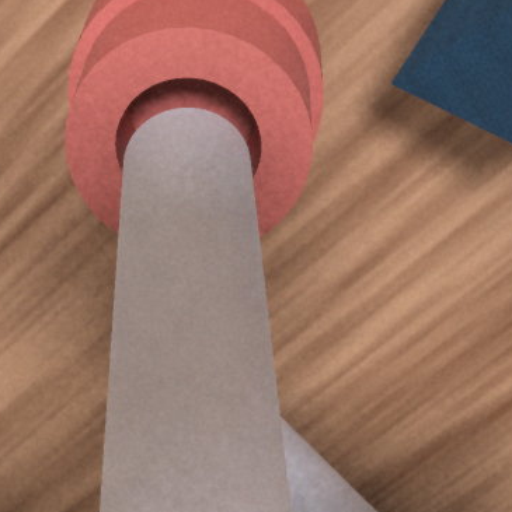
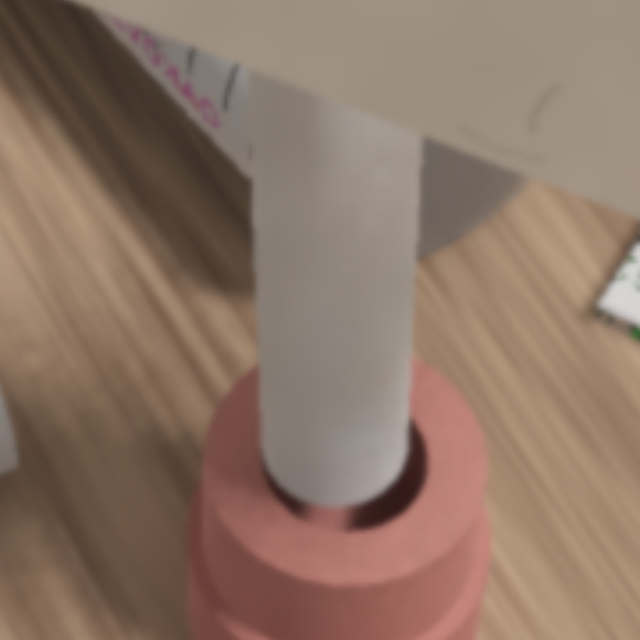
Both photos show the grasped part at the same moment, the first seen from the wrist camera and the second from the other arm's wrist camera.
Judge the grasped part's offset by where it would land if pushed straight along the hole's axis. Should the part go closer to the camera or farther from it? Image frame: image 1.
Closer

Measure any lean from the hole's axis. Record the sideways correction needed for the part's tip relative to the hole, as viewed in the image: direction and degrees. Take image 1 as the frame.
Right, 4°

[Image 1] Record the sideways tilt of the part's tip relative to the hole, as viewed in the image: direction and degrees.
Left, 4°

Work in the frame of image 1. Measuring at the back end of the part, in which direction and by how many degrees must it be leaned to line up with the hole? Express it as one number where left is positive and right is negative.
+4°
